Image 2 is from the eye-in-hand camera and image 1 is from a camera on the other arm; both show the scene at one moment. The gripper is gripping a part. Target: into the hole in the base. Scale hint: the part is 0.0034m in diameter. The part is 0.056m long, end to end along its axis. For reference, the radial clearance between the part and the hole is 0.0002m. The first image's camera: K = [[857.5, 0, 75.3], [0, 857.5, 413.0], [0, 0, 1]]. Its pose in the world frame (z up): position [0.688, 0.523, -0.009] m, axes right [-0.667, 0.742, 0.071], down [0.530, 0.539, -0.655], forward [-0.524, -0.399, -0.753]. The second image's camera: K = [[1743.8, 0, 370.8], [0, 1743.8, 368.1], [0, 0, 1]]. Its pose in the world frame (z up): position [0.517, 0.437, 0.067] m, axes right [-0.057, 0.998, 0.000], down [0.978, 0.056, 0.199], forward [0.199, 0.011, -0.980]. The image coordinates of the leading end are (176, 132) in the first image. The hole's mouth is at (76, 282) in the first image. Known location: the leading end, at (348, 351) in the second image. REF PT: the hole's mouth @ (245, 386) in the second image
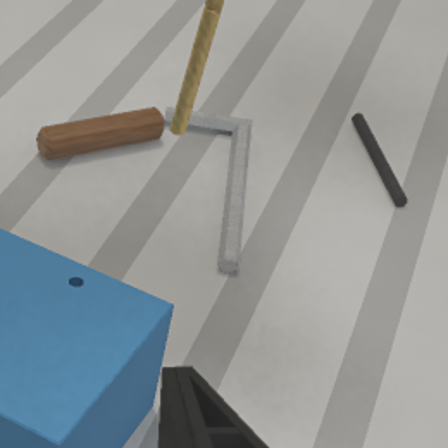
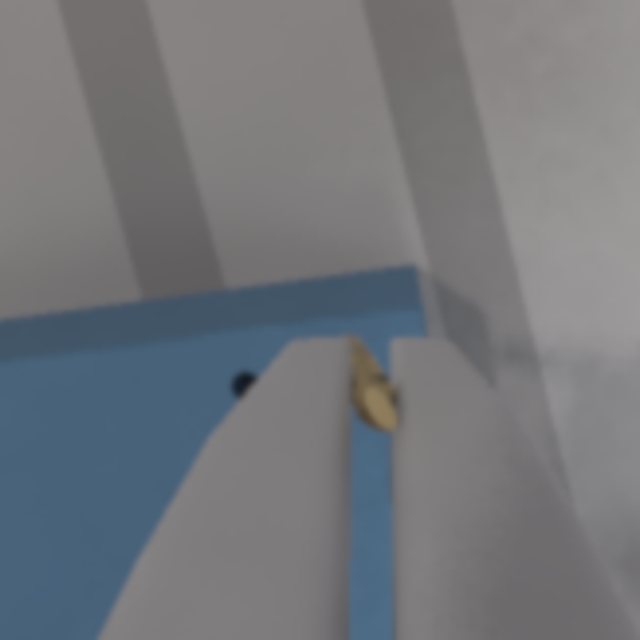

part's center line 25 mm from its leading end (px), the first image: (212, 9)
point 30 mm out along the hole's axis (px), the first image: (86, 174)
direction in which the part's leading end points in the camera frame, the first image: [-0.18, 0.69, 0.70]
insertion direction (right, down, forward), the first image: [-0.07, 0.65, 0.75]
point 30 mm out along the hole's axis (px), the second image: (225, 444)
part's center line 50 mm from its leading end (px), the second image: (376, 400)
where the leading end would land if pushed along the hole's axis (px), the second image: (353, 288)
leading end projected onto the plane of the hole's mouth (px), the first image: (150, 282)

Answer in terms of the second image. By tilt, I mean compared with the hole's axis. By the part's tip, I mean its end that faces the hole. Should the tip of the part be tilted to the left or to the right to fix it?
The tip should be tilted to the right.

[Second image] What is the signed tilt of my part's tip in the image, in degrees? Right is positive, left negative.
-3°

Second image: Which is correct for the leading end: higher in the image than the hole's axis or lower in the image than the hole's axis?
higher

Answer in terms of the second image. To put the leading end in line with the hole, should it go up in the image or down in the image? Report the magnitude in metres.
down, 0.0122 m

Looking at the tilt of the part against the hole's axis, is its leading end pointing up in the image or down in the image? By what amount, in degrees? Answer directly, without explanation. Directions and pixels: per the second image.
down, 7°

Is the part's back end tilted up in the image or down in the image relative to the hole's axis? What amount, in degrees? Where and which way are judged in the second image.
up, 7°

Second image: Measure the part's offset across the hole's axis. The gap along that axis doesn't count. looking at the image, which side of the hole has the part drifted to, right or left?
right

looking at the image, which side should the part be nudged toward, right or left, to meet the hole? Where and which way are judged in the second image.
left
